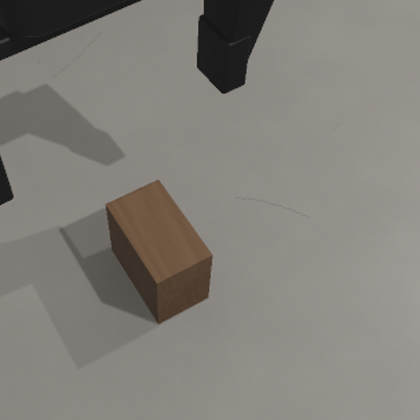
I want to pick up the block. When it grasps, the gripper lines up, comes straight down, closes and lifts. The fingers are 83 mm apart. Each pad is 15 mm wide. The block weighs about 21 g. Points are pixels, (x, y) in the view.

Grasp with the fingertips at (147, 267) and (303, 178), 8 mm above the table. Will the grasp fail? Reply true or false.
true
